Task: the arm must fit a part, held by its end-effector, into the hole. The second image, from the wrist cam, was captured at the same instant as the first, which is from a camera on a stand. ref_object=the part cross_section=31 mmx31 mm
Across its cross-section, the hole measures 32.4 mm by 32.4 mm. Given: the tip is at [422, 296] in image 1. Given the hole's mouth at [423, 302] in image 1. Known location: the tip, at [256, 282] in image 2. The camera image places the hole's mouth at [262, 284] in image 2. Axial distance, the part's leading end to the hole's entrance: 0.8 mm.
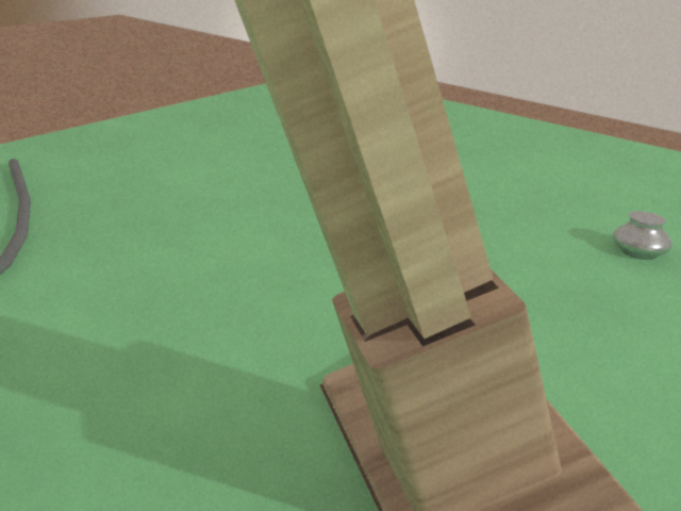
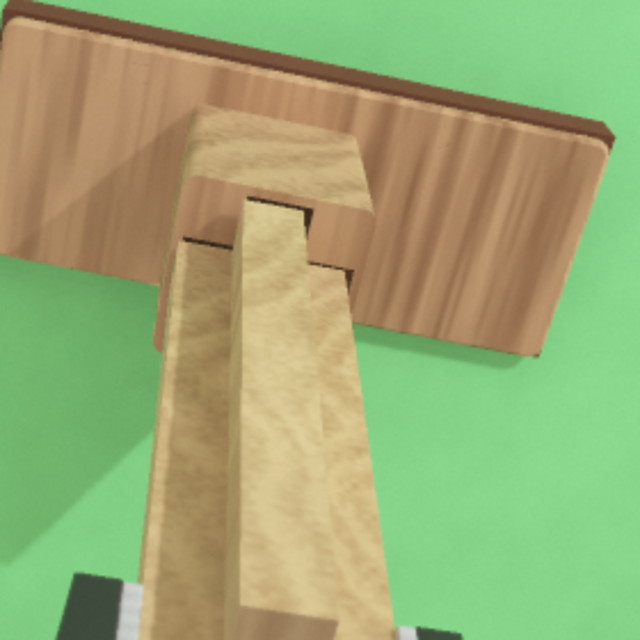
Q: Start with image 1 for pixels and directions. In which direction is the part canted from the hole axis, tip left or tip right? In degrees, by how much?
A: Right, 2°

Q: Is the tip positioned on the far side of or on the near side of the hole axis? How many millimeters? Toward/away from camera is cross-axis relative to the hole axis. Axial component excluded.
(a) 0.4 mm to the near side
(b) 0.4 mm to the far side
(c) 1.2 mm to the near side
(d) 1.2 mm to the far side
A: d

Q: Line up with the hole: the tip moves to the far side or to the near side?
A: Near side

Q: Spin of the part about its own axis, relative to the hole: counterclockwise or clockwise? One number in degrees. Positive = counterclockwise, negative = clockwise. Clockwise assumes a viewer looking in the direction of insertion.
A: 1
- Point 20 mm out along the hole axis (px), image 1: [402, 226]
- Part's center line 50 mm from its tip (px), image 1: [355, 96]
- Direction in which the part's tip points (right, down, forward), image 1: [0.31, 0.82, 0.47]
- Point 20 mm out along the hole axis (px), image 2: [263, 328]
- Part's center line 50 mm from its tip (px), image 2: [257, 418]
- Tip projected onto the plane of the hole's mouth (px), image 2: [256, 281]
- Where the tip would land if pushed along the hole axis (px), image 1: [422, 299]
